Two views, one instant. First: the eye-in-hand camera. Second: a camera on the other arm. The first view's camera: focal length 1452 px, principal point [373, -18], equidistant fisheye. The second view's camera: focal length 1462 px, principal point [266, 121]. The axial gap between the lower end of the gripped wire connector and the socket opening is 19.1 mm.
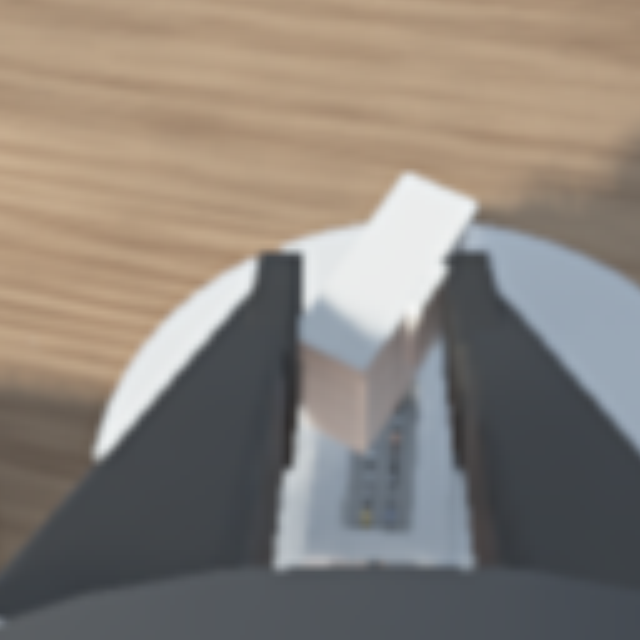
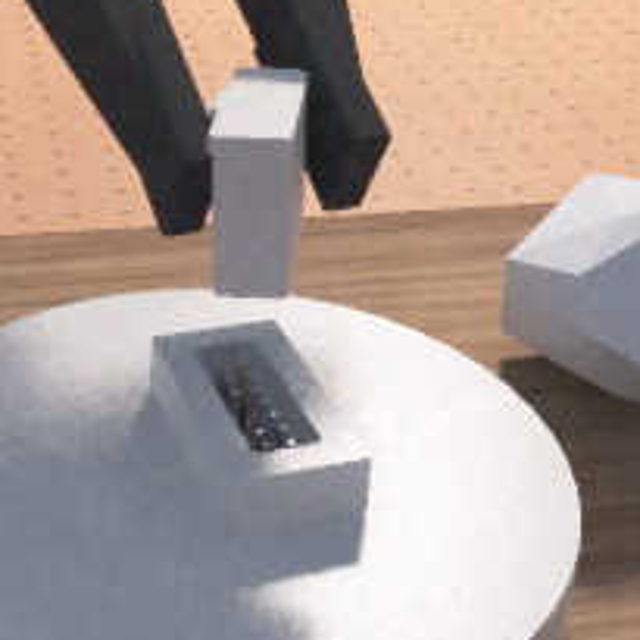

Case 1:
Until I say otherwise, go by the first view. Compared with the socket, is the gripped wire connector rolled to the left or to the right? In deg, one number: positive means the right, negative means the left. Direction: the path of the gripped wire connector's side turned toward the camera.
-26
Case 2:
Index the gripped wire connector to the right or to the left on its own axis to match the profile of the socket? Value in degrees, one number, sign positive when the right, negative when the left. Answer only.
26
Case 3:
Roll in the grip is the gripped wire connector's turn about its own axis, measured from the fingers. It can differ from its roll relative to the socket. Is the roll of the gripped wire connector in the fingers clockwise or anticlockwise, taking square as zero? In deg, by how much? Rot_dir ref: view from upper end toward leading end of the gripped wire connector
30 deg clockwise
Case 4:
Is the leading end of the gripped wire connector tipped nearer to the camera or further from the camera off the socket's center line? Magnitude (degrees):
4 deg further
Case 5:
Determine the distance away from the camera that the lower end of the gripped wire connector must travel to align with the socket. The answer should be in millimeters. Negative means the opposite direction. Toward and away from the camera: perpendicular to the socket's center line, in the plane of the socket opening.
0.1
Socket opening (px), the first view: [382, 450]
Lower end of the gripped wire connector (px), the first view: [383, 363]
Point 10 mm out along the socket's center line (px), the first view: [383, 406]
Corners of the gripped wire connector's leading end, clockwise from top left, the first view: [401, 278], [462, 306], [364, 455], [300, 423]
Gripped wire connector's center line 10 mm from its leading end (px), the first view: [384, 316]
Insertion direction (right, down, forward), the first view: [0.00, 0.78, 0.62]
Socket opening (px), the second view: [254, 393]
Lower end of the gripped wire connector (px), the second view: [260, 255]
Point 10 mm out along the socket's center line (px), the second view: [258, 322]
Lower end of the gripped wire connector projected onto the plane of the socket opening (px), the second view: [254, 392]
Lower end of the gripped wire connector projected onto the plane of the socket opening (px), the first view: [382, 450]
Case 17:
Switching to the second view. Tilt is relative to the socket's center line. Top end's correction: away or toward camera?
toward
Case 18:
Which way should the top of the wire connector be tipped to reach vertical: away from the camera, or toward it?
toward
